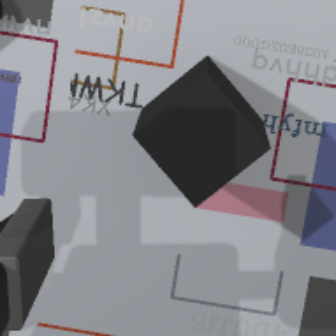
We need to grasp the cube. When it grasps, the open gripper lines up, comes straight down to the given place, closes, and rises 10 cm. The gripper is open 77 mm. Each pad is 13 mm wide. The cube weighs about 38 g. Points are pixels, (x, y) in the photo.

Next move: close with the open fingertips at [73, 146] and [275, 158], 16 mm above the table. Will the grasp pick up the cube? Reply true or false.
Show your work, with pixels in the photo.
Way in: clear.
The fingers overlap it by 19 mm from their tips.
They meet a corner or a slope.
That's too steep for friction to hold.
Answer: false
